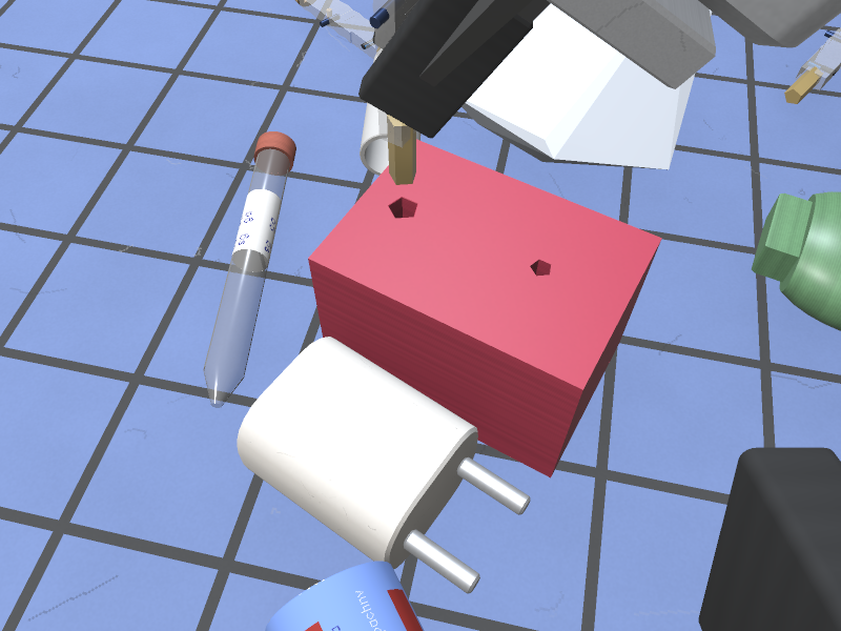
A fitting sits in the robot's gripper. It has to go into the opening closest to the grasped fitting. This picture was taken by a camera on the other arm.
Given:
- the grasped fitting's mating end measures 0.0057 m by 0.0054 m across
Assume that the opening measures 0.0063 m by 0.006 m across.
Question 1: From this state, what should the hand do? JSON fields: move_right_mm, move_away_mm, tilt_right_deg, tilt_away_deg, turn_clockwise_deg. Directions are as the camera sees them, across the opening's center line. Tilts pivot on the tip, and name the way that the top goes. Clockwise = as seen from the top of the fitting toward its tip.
{"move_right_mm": -0.1, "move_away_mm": 0.2, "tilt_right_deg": 0, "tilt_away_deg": 0, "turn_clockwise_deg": 0}

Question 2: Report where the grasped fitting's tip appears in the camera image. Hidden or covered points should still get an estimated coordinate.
(403, 176)

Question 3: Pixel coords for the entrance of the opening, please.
(403, 208)

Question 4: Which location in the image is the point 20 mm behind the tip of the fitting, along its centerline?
(401, 98)

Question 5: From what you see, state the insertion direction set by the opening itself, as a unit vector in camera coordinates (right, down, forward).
[-0.01, 0.58, 0.82]

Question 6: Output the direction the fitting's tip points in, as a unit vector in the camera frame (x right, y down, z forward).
[-0.01, 0.57, 0.82]

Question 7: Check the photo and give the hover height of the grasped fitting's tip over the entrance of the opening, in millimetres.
10

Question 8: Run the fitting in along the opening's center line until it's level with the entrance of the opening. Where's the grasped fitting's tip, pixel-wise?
(403, 208)

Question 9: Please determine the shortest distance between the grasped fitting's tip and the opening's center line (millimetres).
0
